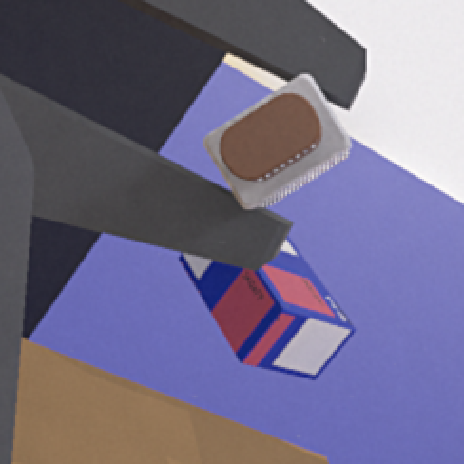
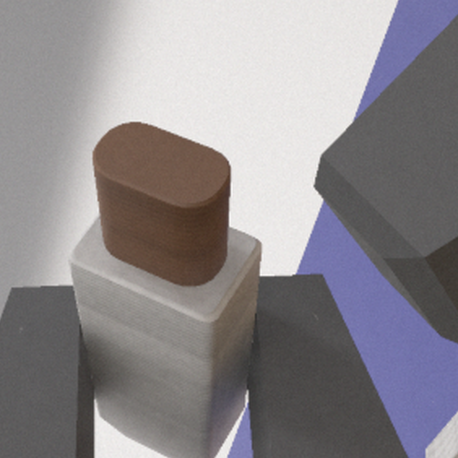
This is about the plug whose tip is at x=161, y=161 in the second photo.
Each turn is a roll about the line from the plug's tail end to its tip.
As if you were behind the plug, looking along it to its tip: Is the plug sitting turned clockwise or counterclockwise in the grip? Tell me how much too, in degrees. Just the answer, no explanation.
counterclockwise, 31.4°
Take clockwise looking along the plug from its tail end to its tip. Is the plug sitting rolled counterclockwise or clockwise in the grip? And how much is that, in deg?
counterclockwise, 31.4°
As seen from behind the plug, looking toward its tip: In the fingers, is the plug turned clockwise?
no
